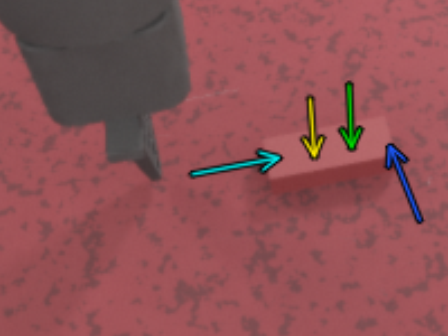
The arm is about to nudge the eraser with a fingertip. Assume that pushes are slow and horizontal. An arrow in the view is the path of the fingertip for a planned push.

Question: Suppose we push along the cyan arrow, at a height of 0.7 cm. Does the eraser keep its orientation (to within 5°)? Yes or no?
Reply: Yes
